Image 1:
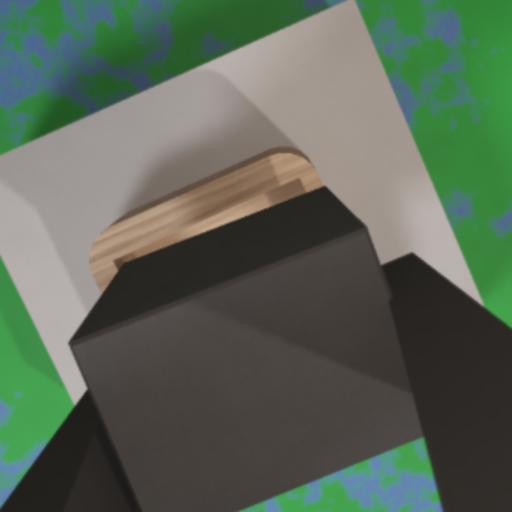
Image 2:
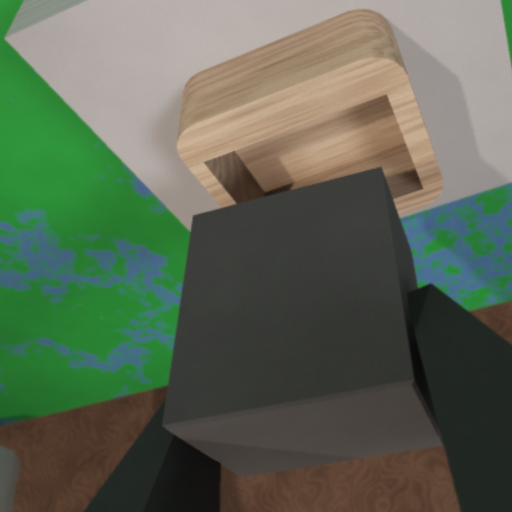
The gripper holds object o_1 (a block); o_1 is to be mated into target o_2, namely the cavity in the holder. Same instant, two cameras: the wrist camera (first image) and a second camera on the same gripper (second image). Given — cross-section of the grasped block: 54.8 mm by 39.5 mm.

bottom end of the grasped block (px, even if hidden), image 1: [252, 293]
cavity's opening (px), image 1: [237, 286]
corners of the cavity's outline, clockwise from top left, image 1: [112, 260], [299, 177], [359, 312], [176, 392]
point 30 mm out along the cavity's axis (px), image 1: [230, 320]
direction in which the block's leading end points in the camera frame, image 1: [-0.08, -0.09, 0.99]
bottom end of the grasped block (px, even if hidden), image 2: [308, 232]
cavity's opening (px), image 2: [319, 176]
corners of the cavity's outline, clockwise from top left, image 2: [203, 162], [386, 94], [423, 188], [266, 241]
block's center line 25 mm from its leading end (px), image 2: [310, 304]
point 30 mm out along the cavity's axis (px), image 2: [328, 251]
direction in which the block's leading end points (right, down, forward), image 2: [-0.06, -0.75, 0.65]
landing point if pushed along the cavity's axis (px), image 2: [303, 184]
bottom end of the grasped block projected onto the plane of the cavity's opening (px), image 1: [254, 274]
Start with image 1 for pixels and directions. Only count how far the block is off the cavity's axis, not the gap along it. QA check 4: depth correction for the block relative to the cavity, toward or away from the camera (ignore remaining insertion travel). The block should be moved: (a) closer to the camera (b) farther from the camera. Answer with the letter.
b
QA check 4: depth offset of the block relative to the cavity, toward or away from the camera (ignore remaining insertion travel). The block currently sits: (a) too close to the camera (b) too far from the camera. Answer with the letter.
a
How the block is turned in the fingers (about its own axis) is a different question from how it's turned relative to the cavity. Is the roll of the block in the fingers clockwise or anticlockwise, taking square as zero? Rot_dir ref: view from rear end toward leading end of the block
clockwise
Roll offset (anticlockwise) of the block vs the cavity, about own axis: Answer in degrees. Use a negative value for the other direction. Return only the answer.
-3
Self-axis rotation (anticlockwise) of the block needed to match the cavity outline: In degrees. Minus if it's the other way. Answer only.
3
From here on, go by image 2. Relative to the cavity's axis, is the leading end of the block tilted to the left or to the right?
right
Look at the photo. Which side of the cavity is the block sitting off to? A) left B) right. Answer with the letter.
A
